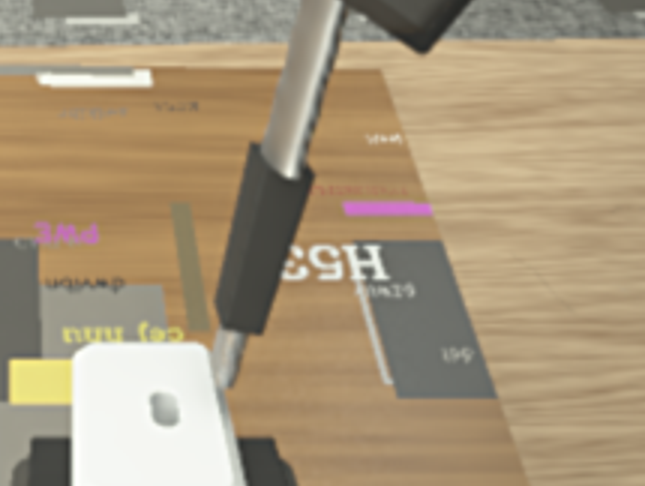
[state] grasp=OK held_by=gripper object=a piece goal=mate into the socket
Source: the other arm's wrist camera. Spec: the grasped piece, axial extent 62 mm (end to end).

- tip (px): (221, 375)
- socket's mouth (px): (165, 407)
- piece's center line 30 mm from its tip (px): (294, 113)
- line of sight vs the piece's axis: 62 degrees
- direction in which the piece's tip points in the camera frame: [-0.18, 0.90, 0.39]
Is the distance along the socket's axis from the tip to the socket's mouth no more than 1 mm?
no
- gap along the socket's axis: 5.1 mm
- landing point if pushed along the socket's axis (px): (218, 412)
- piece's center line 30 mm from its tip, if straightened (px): (241, 115)
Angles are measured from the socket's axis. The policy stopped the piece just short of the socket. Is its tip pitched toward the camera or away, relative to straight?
Its tip is pitched toward the camera.
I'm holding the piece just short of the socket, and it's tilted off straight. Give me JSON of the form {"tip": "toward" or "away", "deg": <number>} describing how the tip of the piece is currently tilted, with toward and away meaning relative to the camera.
{"tip": "toward", "deg": 6}
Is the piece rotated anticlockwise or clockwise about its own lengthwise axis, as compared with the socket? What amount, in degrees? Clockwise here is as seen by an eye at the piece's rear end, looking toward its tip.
0 degrees
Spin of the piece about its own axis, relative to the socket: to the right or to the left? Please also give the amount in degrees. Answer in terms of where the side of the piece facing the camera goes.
0 degrees
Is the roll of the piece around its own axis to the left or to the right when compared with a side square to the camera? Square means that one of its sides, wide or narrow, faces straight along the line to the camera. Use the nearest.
right
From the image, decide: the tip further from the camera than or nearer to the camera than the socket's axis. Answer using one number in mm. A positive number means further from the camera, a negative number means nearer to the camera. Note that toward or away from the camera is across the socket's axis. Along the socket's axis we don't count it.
-0.2
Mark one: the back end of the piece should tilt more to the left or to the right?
left
